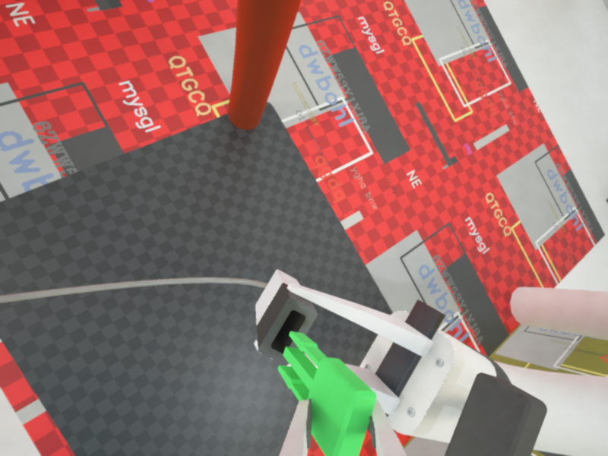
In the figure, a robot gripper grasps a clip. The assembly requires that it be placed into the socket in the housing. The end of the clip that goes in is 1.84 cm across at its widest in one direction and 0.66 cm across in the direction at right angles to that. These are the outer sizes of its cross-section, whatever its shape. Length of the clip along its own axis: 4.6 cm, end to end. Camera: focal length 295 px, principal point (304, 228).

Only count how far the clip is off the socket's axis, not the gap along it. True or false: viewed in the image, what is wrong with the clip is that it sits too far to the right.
False
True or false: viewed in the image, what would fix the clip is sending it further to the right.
True
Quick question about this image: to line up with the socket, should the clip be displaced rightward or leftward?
It should be displaced rightward.
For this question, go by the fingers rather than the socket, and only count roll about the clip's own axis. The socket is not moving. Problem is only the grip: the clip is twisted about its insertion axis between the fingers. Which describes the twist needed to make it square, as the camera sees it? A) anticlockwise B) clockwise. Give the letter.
A
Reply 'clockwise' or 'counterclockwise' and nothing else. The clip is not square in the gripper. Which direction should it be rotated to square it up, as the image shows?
counterclockwise
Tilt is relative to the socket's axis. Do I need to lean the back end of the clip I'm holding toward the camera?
Yes.
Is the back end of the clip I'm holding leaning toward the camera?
No.
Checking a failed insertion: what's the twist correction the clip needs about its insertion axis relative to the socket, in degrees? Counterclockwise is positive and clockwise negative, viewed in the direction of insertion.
-12°
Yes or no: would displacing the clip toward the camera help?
Yes
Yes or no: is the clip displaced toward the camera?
No
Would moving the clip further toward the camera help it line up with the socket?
Yes
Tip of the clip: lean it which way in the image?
Right
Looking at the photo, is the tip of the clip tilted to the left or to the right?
To the left.
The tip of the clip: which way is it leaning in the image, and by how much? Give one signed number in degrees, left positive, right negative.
14°
